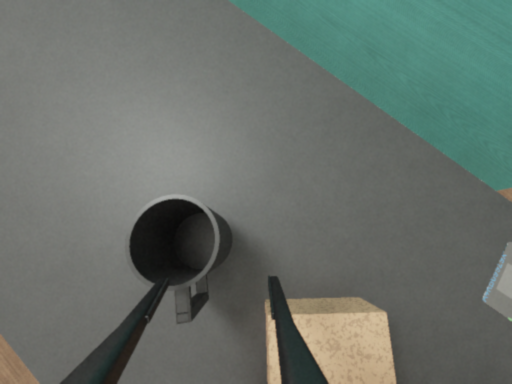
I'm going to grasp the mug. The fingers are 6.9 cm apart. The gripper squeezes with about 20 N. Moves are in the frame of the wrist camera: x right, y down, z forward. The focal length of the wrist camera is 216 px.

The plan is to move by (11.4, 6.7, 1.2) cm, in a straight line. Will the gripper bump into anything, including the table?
No

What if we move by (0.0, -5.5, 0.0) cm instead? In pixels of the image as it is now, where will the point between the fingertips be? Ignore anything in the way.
(218, 201)

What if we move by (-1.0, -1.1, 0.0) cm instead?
(204, 264)

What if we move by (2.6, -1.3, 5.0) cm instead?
(255, 244)

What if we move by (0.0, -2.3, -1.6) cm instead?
(214, 252)
